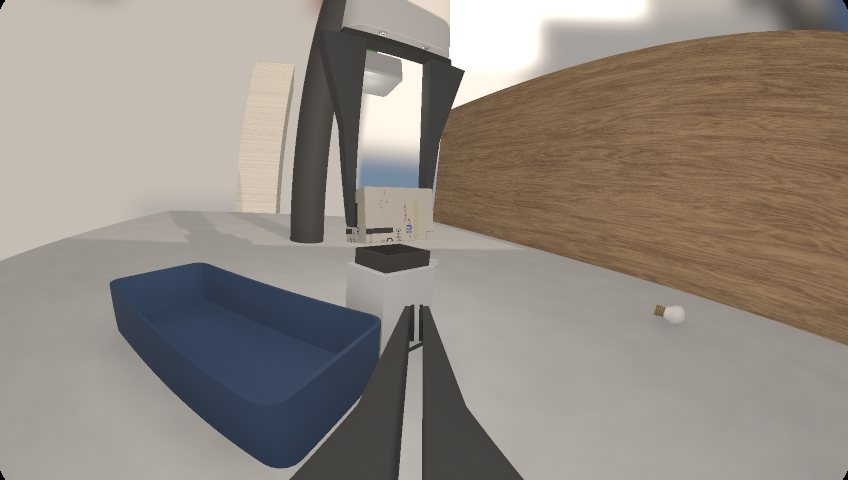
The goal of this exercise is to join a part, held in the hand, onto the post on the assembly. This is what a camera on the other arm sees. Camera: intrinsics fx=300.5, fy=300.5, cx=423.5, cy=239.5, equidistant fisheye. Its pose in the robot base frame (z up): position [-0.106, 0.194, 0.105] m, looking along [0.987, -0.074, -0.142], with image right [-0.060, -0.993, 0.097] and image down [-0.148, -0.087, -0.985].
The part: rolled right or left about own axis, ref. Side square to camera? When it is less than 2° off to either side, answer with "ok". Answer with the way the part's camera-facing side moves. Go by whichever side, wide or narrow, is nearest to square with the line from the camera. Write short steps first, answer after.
Across its bottom, its midline runs from [355, 242] to [419, 238]
Square to the camera, that would run from [353, 241] to [424, 238]
So it's rolled about 27° right
=> right

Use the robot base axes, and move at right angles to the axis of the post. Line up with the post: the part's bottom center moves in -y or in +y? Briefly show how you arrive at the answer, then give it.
Move right ≈ 3.6 mm, along [0.03, -1.00, 0.00]
Move away from the camera ≈ -0.1 mm, along [1.00, 0.03, 0.00]
y: 3.6 × -1.0 + -0.1 × 0.03 = -3.6 mm
=> -y

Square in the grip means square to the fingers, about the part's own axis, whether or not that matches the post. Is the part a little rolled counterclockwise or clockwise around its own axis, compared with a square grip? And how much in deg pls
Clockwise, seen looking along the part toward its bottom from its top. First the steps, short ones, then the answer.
Across its bottom, its midline runs from [355, 242] to [419, 238]
Square in the fingers, that would run from [355, 242] to [419, 238]
So it's rolled about 0°
=> 0°

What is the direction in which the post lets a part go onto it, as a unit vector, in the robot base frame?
[0.00, 0.00, -1.00]

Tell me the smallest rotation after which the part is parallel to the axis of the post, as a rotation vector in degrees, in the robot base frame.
[7, -6, 0]

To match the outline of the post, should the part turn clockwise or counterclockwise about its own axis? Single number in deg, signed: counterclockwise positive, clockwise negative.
17

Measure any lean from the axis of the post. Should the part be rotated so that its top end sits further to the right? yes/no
yes

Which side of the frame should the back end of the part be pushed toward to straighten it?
Right

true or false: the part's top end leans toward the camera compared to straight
false

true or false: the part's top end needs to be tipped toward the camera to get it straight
true

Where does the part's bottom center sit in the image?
[389, 240]

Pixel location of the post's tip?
[394, 249]

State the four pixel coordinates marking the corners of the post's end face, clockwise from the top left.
[355, 247], [399, 243], [430, 250], [386, 256]

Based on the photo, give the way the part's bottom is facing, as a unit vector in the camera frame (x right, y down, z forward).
[0.04, 1.00, 0.05]

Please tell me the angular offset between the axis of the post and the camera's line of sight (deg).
80

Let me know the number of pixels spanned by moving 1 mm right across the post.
1.5

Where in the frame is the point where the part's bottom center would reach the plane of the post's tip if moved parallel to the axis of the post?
[388, 248]

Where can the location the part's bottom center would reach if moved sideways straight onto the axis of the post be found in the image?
[394, 240]
